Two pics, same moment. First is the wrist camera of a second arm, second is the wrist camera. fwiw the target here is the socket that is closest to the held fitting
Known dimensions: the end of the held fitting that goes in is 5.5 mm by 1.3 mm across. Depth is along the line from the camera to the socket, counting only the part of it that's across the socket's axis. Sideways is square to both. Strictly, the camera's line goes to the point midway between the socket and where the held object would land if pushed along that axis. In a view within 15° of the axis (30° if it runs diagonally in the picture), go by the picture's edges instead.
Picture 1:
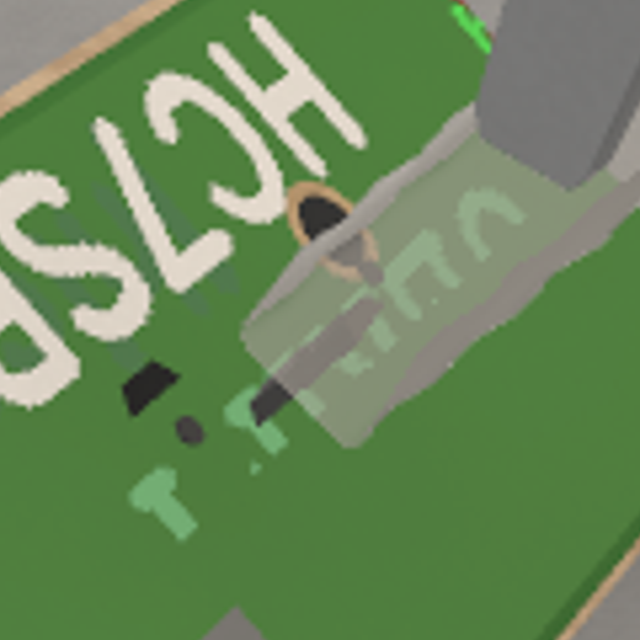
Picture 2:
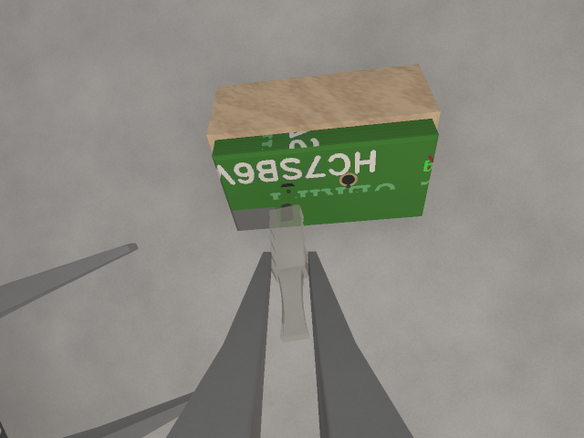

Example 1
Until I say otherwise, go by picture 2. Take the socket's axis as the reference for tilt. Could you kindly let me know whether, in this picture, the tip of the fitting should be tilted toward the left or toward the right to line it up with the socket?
The tip should be tilted toward the right.

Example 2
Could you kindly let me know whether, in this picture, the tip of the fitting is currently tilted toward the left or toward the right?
The tip is tilted toward the left.

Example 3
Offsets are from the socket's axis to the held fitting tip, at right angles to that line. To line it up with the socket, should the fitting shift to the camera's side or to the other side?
the camera's side

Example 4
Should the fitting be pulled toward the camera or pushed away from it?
pulled

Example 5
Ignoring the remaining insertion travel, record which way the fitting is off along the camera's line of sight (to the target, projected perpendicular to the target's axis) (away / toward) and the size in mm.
Away, 5.4 mm

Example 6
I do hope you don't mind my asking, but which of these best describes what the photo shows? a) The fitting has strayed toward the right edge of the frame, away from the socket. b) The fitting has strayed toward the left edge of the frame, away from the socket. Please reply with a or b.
b

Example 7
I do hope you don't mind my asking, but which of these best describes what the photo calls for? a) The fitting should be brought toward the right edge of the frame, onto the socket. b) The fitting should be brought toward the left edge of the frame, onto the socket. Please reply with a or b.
a
